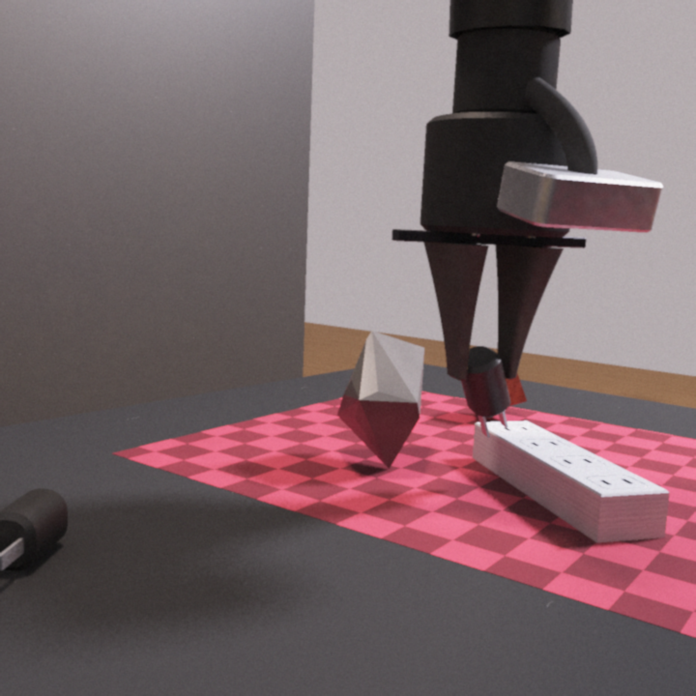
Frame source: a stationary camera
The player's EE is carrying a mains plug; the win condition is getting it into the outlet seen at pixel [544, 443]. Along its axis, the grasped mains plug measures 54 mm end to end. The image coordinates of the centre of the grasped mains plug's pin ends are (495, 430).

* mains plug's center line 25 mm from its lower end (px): (487, 397)
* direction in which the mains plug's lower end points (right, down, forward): [0.28, 0.82, 0.49]
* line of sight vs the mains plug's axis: 52 degrees
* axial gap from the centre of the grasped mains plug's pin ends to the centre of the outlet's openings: 9.7 mm
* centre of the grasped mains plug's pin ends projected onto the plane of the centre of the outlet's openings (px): (494, 446)

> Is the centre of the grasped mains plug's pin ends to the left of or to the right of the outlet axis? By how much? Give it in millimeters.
left, 29.1 mm

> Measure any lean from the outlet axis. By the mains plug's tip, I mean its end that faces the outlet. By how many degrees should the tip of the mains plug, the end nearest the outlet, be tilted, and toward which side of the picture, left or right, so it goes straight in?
13° to the left

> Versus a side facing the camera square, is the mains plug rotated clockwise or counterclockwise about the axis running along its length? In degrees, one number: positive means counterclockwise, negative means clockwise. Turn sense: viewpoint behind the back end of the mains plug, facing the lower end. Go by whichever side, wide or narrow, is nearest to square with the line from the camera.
24

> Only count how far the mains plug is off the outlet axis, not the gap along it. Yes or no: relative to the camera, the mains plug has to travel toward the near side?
No

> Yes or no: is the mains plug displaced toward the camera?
Yes

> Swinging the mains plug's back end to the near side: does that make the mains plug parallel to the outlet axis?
no

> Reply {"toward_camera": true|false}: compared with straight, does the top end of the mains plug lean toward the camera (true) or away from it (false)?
{"toward_camera": true}
